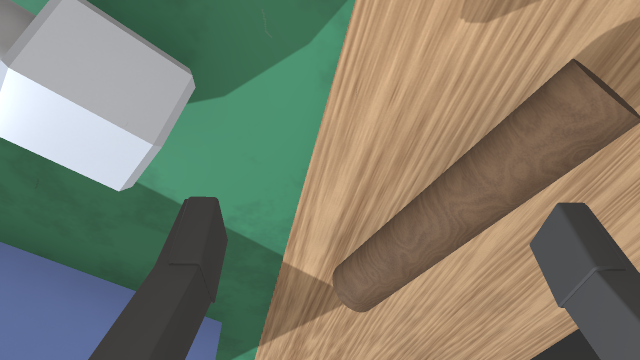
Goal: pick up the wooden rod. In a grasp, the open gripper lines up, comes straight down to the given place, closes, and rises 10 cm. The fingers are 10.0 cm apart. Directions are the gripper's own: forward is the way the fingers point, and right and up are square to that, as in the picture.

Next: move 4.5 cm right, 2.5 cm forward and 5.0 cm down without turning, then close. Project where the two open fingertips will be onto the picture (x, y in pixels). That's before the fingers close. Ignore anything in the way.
[350, 248] and [569, 251]

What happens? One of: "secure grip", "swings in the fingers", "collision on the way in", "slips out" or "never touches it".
never touches it

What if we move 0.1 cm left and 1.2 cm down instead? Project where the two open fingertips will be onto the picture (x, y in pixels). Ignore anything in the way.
[225, 242] and [522, 246]

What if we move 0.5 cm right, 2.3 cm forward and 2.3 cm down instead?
[254, 211] and [504, 214]

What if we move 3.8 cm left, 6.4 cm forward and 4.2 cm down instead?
[184, 173] and [381, 177]

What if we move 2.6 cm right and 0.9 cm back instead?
[304, 245] and [638, 249]
